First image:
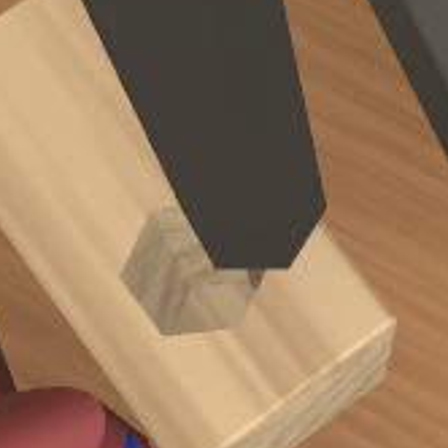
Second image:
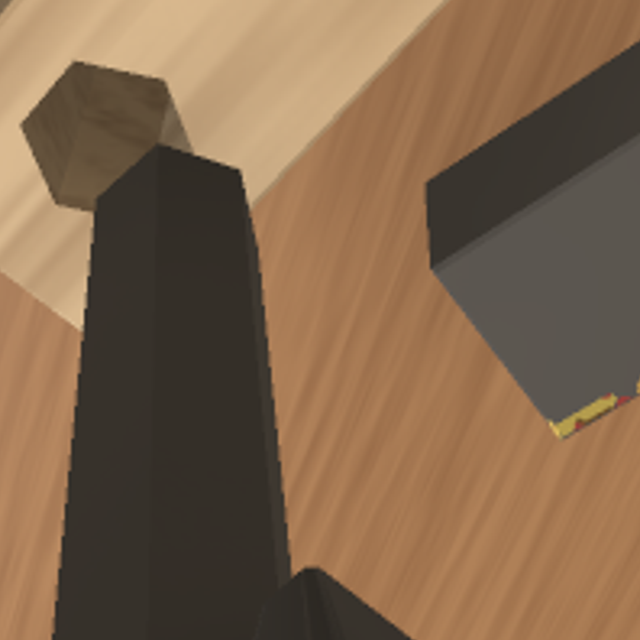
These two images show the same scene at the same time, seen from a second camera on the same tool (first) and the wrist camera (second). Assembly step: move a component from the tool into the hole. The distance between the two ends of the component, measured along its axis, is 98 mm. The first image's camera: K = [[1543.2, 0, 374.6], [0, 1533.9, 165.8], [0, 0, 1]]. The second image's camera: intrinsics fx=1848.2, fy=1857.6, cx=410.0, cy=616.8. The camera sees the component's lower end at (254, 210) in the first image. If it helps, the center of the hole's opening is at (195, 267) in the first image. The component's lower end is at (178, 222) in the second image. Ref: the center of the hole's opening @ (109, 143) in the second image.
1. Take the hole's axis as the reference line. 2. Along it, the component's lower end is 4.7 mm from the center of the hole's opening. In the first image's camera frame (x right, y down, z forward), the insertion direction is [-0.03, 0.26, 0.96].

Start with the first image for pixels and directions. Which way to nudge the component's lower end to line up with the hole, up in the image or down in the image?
down

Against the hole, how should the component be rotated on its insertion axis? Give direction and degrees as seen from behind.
Anticlockwise 8°

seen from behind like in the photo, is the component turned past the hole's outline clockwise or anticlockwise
clockwise

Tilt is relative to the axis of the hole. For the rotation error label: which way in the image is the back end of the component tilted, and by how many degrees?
Left, 4°

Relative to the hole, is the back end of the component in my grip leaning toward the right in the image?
No

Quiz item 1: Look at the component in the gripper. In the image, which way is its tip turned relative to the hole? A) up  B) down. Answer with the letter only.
B

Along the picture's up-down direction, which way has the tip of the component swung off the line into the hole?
Downward
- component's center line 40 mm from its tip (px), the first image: (195, 39)
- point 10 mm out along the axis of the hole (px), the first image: (186, 247)
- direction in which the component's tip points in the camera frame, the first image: [0.04, 0.36, 0.93]
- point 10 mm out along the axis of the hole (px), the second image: (96, 192)
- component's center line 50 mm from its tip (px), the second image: (179, 499)
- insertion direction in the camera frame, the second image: [-0.02, -0.61, 0.79]
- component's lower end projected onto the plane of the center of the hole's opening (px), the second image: (182, 199)
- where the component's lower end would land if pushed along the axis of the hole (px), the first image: (257, 220)
